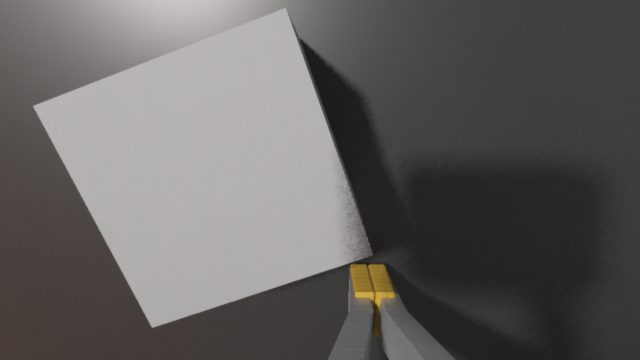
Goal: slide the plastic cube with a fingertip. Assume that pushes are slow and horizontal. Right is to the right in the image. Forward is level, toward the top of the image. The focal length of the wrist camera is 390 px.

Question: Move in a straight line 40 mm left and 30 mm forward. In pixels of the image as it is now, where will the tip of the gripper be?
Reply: (241, 198)

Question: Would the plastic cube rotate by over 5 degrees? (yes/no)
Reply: yes
